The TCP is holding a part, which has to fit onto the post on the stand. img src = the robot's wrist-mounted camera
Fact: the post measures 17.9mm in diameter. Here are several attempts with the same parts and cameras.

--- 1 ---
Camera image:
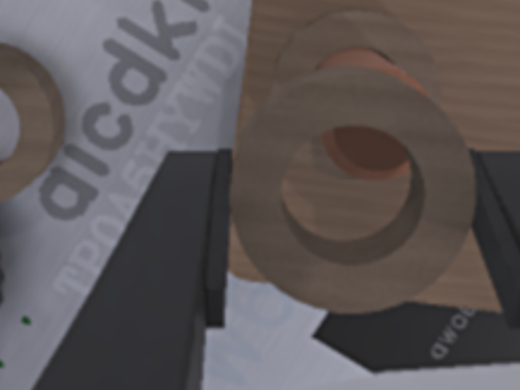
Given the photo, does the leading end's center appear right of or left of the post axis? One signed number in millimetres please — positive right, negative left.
-5.8
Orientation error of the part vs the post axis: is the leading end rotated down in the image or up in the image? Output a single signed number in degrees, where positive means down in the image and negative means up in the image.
0.0
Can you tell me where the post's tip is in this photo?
(379, 126)
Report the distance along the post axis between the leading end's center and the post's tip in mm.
Unclear from nearly end-on: probably 0 to 11 mm. A side view would settle it.

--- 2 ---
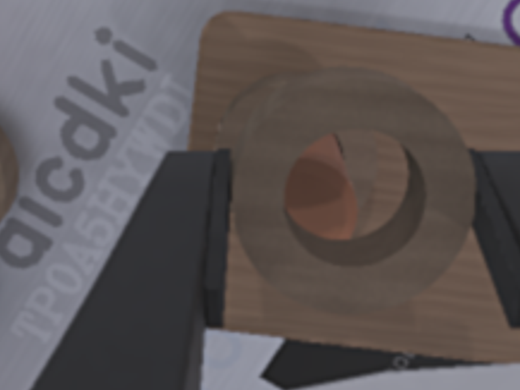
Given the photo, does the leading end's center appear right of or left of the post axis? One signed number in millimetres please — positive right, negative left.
7.2
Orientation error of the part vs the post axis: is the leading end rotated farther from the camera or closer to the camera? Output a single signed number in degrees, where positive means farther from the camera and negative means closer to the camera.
0.1
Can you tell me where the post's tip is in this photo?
(302, 215)
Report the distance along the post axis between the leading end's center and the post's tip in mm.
11.3 mm

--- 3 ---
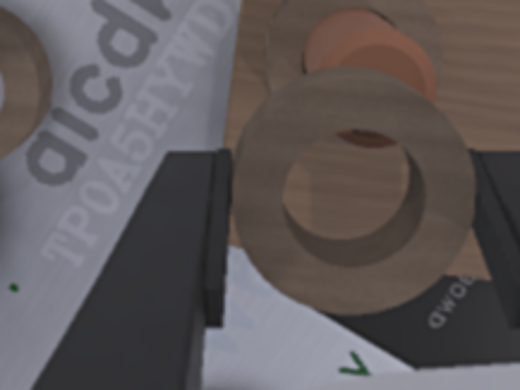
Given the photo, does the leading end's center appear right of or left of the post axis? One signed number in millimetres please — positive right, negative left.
-4.9
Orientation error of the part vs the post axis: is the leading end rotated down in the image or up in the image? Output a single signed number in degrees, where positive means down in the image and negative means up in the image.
0.1
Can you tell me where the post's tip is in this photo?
(377, 91)
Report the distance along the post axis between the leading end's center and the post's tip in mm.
Unclear from nearly end-on: probably 0 to 6 mm. A side view would settle it.

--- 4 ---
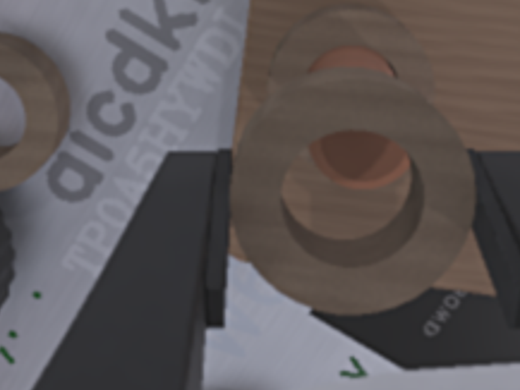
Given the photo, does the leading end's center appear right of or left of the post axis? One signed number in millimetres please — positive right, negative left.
-4.2
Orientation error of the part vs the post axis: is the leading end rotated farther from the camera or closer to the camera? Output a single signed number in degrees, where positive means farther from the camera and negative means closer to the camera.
1.8
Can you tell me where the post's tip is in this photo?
(364, 139)
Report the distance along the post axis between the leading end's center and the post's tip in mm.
11.9 mm

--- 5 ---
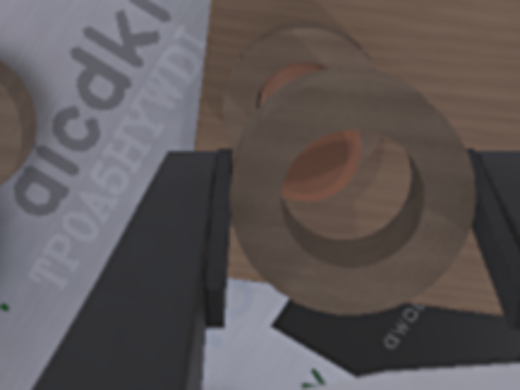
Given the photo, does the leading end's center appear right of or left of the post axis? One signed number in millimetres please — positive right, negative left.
5.5
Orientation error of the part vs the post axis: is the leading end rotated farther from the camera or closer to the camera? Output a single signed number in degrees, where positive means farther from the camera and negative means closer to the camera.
0.7
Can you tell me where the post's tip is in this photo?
(306, 152)
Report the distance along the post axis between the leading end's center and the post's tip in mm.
15.5 mm

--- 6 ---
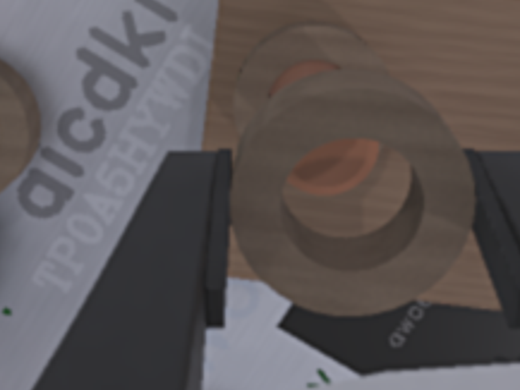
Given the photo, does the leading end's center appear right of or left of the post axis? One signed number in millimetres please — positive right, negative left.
1.6
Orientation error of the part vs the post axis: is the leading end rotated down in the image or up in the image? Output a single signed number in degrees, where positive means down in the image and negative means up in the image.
-4.8
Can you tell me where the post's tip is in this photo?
(325, 146)
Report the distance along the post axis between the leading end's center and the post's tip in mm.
Unclear from nearly end-on: probably 5 to 20 mm. A side view would settle it.
